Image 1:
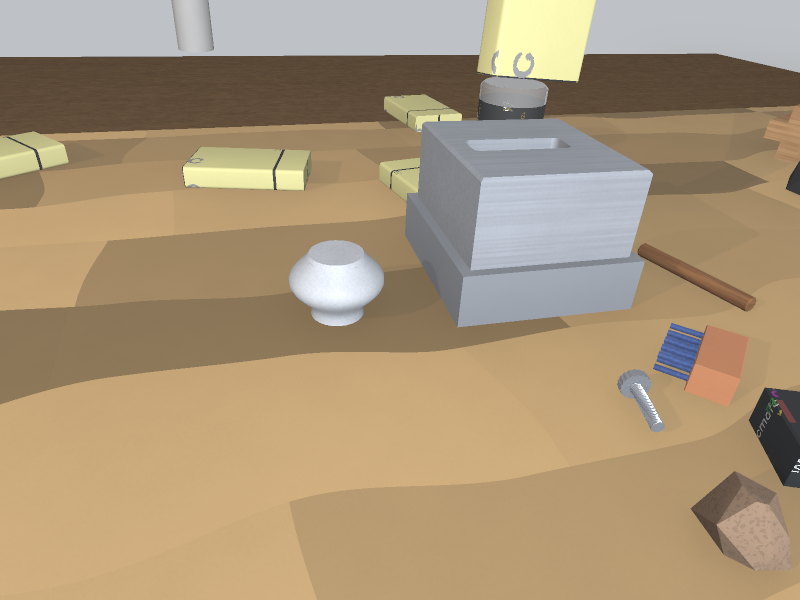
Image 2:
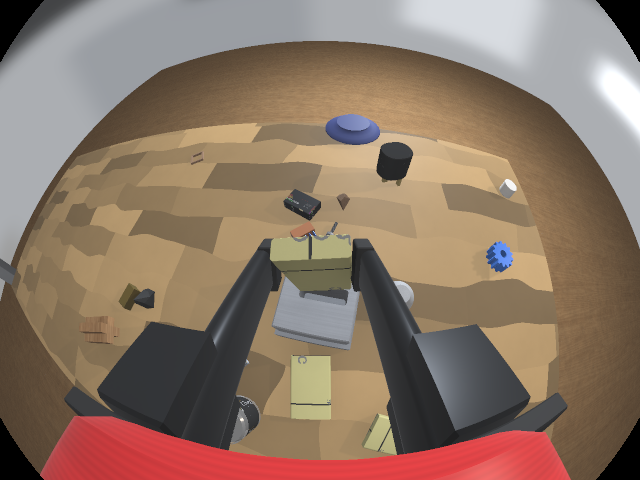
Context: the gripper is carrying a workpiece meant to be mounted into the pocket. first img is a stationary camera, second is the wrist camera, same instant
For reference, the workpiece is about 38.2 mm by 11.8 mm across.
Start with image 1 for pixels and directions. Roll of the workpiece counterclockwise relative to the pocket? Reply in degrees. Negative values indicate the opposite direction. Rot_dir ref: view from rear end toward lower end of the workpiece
12

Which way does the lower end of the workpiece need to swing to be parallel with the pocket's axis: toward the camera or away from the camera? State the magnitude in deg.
away, 7 degrees

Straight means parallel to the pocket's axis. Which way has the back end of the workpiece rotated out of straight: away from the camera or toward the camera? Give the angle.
Away from the camera, 7°

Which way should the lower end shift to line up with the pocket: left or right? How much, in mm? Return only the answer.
0 mm

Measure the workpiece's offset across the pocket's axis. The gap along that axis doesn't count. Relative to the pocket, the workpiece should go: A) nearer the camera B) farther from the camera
B

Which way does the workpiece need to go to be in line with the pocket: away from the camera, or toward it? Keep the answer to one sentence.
It needs to go away from the camera.

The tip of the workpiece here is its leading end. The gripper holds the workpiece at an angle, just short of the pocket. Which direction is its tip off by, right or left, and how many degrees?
Left, 2 degrees

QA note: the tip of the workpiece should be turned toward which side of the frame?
Right

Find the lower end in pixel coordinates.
(528, 78)

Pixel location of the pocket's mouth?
(517, 144)

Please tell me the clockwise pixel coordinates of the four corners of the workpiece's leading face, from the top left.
(474, 72), (558, 79), (580, 83), (493, 76)

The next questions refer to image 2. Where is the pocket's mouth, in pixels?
(323, 293)

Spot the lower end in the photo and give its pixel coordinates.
(324, 282)

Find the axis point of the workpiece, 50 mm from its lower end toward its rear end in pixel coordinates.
(314, 258)

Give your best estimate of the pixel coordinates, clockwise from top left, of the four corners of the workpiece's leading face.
(299, 275), (350, 273), (351, 289), (298, 291)

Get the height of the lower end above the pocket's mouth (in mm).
24 mm

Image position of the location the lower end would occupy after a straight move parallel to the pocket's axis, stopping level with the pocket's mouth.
(325, 291)

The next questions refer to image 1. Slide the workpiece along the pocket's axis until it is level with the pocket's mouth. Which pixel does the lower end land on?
(517, 145)

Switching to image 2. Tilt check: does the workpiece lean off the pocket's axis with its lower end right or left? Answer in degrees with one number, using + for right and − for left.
6

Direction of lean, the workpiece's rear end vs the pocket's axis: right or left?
left
